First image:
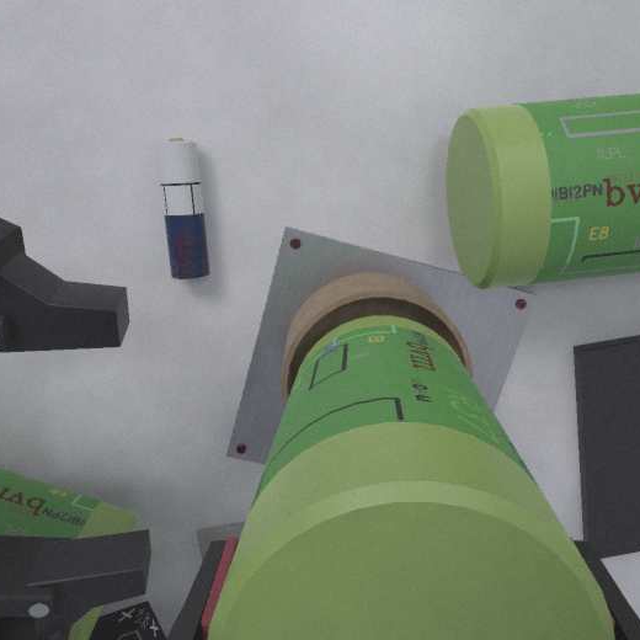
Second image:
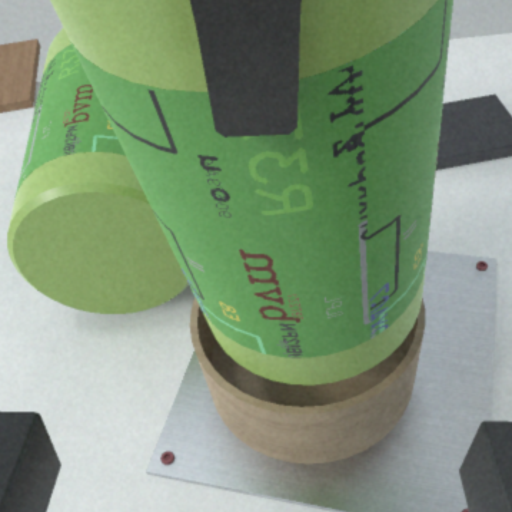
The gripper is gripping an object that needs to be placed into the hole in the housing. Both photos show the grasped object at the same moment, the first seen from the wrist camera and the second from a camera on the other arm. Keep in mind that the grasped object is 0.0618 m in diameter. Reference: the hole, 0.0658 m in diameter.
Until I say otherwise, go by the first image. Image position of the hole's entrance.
x=378, y=384
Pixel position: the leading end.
x=381, y=400
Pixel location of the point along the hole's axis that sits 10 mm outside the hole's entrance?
x=381, y=396
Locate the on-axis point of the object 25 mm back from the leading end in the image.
x=384, y=430
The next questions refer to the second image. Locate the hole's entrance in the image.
x=306, y=309
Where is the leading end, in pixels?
x=312, y=290
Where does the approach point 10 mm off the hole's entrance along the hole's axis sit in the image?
x=304, y=287
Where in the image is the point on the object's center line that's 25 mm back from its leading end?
x=302, y=233
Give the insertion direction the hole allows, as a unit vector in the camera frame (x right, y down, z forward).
[0.06, 0.59, 0.80]
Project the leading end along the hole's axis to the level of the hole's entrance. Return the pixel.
x=314, y=308
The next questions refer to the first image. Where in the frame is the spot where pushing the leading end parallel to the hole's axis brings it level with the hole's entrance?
x=378, y=390
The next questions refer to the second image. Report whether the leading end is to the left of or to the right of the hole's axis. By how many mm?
2 mm right
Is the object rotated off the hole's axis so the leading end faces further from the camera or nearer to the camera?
Further
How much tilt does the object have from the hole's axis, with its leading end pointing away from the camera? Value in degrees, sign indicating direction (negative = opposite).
+5
